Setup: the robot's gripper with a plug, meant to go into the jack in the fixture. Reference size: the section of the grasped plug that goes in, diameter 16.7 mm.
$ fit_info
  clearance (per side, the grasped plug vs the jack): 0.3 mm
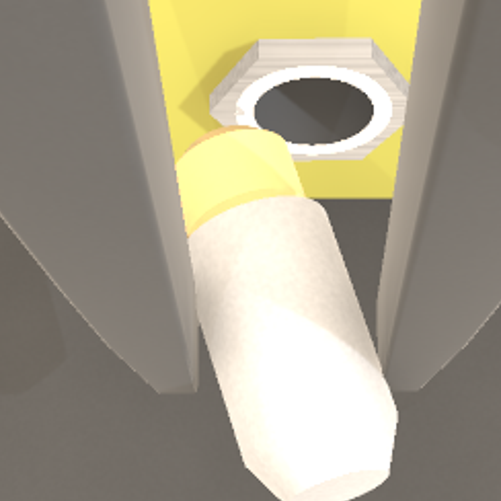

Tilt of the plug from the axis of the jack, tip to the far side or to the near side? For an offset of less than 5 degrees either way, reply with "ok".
ok
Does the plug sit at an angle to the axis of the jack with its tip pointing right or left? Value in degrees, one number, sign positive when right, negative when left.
-17
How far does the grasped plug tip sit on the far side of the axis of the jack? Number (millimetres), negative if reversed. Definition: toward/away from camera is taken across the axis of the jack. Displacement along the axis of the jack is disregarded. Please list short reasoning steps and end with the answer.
Tip at (224, 151), jack at (313, 112)
Gap along the axis ≈ 8.9 mm
Pushed straight in, it lands at (224, 94)
Its miss has a component of 18.0 px to the near side
Scale that way ≈ 4.08 px/mm
Offset = 18.0 / 4.08 = 4.4 mm
Answer: -4.4
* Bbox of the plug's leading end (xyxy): [183, 124, 264, 175]
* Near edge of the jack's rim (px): (315, 77)
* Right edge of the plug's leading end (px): (264, 140)
